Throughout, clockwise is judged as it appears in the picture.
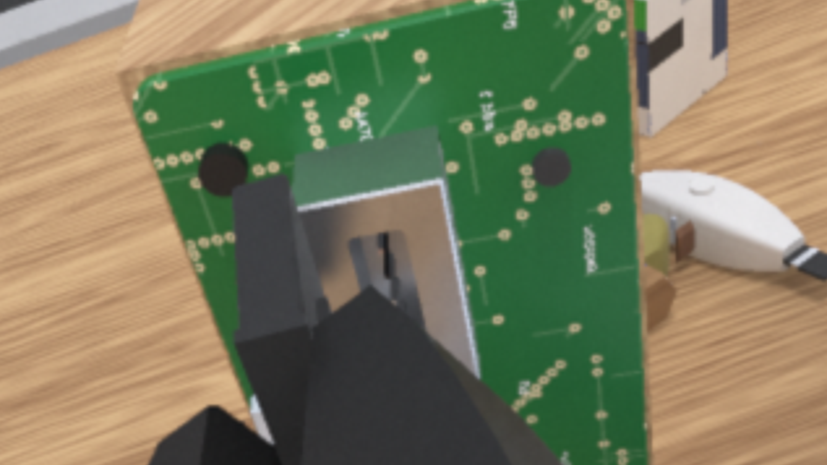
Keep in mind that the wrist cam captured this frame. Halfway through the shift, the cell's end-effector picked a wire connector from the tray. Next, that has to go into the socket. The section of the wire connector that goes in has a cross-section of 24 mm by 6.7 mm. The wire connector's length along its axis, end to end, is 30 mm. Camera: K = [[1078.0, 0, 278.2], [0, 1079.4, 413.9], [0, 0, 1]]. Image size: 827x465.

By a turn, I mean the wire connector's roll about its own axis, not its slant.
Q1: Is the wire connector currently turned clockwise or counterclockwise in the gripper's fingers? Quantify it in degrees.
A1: 28.4 degrees clockwise
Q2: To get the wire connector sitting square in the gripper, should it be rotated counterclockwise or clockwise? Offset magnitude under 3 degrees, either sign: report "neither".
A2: Counterclockwise
